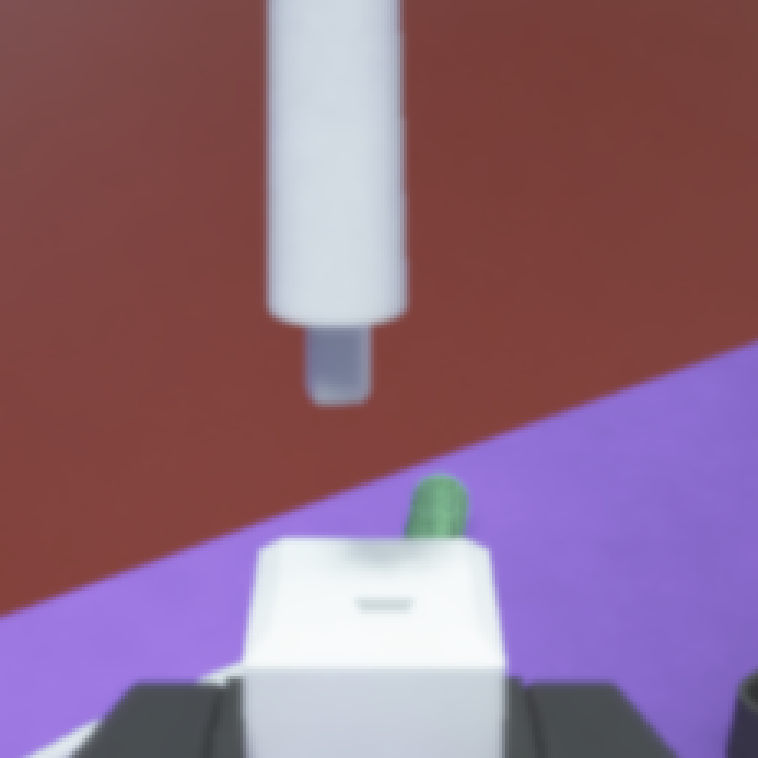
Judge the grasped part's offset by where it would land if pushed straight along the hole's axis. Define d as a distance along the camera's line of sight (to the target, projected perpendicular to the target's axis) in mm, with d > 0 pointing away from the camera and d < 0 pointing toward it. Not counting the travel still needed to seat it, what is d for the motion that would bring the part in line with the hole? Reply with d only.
3

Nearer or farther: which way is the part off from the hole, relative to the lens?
Nearer

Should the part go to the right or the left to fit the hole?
It should go to the right.

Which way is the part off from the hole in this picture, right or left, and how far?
Left, 3 mm

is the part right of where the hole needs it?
no
